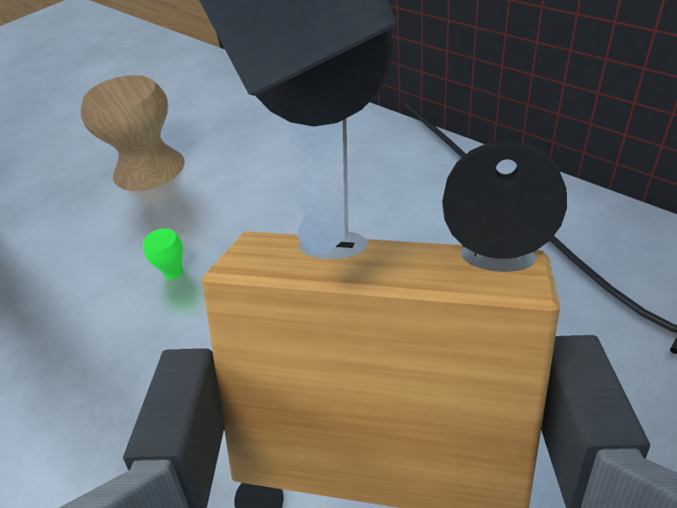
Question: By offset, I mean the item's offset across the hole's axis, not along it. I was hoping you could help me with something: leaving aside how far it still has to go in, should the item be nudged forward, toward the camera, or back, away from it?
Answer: back
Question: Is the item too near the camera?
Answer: Yes
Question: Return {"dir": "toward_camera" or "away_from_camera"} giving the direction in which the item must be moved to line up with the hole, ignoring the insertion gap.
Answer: {"dir": "away_from_camera"}
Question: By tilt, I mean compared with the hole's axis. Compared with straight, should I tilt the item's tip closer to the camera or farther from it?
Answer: Farther from the camera.
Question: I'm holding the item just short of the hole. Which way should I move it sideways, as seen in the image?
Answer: Right.
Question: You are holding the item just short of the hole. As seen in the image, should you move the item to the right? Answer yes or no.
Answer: Yes
